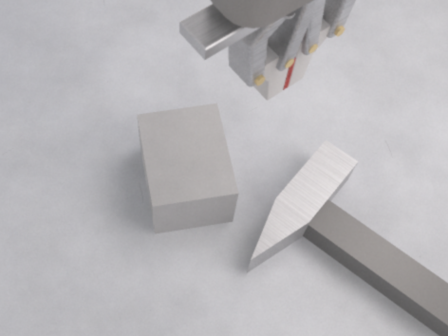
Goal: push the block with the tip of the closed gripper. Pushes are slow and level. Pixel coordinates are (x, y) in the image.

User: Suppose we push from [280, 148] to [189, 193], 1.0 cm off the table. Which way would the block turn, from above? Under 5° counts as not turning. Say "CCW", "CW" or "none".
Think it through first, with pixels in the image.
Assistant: In the image, it goes mostly left.
The center of mass is at [185, 169]. Projected to the push's height, it's at [185, 176].
The push's line passes below the center of mass.
Pushing left, below the center of mass, turns it clockwise.
Answer: CW
